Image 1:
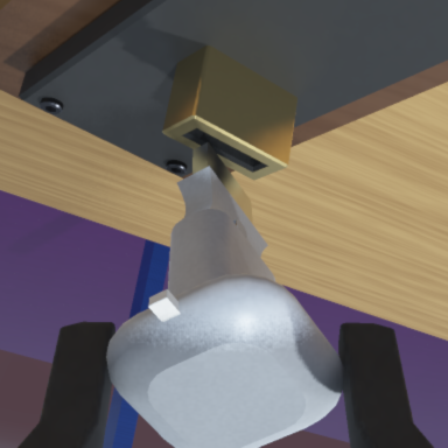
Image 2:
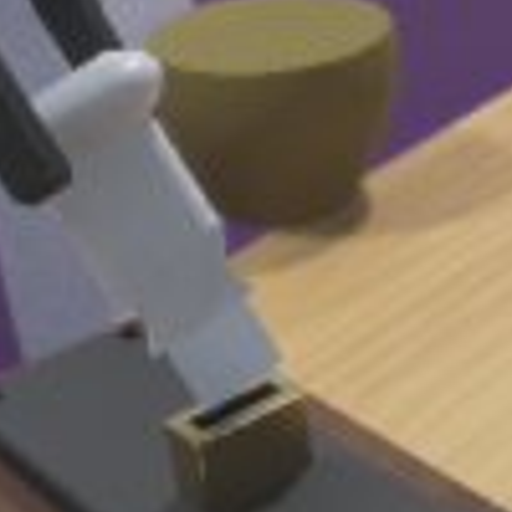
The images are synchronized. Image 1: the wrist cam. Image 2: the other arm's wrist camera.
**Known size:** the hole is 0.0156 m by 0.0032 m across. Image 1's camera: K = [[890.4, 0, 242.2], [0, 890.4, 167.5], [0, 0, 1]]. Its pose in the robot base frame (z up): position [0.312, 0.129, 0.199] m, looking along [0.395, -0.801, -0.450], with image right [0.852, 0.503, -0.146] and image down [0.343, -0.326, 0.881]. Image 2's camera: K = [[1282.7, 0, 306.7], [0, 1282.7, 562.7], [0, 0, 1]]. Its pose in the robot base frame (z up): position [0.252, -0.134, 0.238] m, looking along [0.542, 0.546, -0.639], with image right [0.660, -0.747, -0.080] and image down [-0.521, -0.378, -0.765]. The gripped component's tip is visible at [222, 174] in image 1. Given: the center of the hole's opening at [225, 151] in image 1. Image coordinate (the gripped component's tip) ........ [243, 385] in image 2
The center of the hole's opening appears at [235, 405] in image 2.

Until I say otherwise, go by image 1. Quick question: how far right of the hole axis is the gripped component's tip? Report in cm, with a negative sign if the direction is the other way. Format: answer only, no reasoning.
0.02
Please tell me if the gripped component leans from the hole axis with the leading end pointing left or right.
left
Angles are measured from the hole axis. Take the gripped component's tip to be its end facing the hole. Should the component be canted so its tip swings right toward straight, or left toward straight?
Right
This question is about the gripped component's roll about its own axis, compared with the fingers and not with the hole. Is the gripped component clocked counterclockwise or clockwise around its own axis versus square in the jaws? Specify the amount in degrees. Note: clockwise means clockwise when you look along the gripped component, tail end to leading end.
counterclockwise, 31°
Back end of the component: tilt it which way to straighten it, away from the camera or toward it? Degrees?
Away from the camera, 30°
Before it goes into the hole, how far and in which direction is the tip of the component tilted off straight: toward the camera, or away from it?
30° away from the camera
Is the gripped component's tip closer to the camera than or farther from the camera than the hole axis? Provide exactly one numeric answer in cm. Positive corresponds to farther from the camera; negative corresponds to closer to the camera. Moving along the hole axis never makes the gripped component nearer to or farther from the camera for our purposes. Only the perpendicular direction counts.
0.19
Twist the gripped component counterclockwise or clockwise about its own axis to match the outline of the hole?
counterclockwise
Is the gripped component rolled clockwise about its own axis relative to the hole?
yes
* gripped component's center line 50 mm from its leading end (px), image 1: [227, 383]
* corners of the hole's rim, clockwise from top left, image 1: [186, 135], [197, 130], [263, 165], [252, 170]
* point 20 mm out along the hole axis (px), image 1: [207, 253]
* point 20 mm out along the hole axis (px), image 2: [220, 296]
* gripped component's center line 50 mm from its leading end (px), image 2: [65, 106]
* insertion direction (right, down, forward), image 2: [0.08, 0.77, 0.64]
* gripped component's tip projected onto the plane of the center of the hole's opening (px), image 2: [246, 405]
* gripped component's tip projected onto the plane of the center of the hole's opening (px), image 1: [226, 155]
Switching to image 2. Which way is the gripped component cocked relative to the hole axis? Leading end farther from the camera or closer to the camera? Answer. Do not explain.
closer
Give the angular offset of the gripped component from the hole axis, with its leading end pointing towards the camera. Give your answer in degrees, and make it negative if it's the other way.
19
